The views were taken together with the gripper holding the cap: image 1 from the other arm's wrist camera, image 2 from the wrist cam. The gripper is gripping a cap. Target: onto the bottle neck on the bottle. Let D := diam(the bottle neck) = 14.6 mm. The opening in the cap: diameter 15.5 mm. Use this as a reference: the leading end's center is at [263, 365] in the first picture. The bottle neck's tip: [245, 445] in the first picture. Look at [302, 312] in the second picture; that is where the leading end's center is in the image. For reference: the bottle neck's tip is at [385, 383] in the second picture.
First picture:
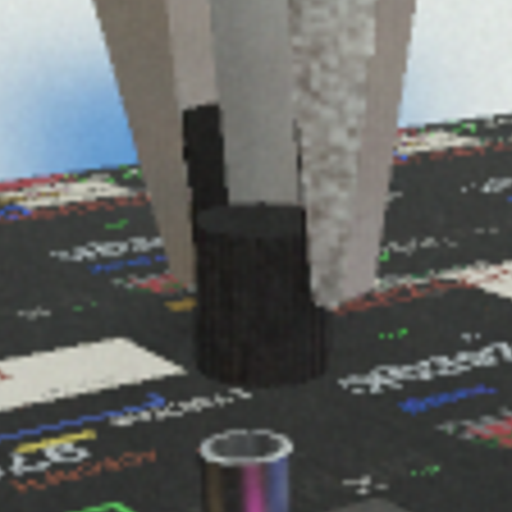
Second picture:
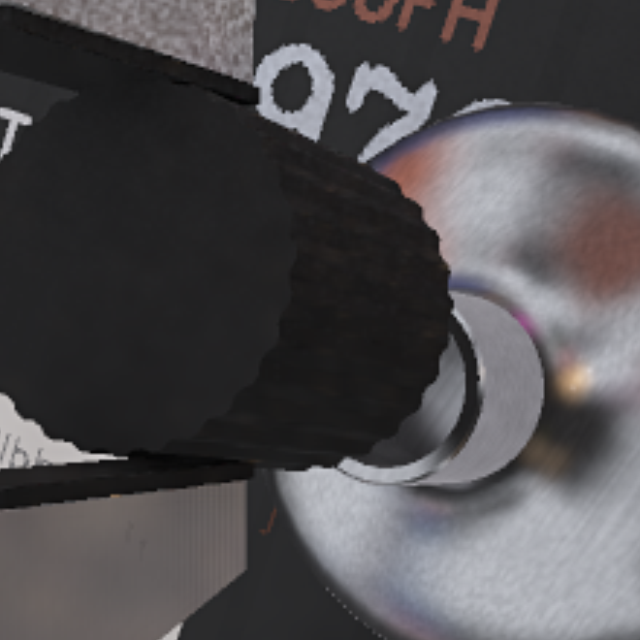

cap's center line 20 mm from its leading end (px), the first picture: [263, 237]
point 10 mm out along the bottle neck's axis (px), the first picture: [243, 385]
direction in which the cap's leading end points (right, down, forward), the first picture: [-0.03, 0.93, 0.37]
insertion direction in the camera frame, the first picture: [0.01, 0.94, 0.34]
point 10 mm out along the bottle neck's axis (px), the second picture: [327, 380]
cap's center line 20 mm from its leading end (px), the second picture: [148, 271]
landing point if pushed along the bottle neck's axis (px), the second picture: [387, 324]
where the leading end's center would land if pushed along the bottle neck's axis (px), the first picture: [266, 451]
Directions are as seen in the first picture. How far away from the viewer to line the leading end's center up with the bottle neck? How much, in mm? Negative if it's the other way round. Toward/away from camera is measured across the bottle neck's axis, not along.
2.8
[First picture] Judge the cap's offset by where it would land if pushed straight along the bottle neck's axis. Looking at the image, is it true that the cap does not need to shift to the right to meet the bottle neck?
Yes
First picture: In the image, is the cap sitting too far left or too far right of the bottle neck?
Right
